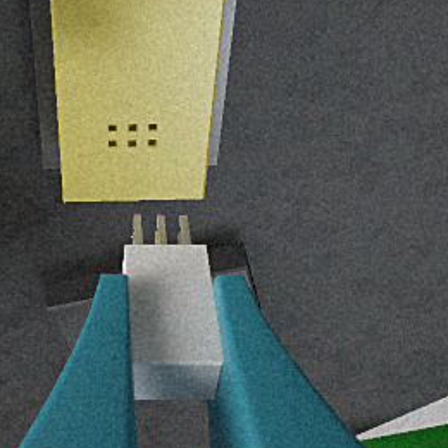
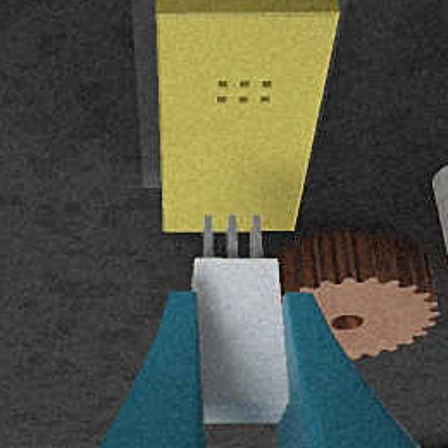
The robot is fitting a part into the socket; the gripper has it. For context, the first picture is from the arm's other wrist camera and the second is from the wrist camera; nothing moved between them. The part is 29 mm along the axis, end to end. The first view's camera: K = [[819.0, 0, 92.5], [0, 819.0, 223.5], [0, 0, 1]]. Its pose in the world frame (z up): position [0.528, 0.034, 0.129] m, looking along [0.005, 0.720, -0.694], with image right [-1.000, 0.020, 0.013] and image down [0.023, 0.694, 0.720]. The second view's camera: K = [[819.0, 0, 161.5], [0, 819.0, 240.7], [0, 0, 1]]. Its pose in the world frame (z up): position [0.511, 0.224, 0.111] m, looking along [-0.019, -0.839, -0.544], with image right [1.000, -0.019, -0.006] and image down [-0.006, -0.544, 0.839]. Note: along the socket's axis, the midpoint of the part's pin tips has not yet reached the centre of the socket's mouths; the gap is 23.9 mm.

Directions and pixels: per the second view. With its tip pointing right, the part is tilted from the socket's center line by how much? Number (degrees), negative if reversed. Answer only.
0
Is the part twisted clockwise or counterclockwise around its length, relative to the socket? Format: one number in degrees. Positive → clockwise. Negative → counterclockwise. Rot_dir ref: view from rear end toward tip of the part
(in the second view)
2
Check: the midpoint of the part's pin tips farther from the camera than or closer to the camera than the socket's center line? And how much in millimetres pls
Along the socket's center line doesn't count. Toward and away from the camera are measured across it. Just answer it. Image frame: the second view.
farther, 2.0 mm
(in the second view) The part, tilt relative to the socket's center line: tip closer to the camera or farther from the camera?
closer
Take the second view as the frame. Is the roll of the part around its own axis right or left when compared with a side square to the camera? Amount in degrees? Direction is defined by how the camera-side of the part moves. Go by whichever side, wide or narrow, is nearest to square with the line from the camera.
right, 7°
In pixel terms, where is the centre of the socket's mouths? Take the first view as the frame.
(132, 136)
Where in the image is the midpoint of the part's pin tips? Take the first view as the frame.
(159, 226)
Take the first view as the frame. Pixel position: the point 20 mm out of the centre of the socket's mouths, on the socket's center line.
(138, 218)
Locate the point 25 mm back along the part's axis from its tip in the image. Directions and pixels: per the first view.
(172, 357)
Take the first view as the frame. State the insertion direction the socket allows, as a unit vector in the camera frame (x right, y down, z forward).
[-0.01, -0.72, 0.69]
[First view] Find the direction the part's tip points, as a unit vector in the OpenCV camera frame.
[-0.01, -0.68, 0.73]
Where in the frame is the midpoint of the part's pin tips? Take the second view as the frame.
(230, 223)
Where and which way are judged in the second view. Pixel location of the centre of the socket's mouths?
(243, 92)
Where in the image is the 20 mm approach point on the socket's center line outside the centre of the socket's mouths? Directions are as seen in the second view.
(250, 192)
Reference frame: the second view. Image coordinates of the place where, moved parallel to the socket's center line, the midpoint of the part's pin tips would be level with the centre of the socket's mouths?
(225, 102)
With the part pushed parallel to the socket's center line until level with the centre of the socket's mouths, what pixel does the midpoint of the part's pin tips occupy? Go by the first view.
(149, 125)
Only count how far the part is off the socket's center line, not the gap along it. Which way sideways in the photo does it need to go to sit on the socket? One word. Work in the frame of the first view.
left
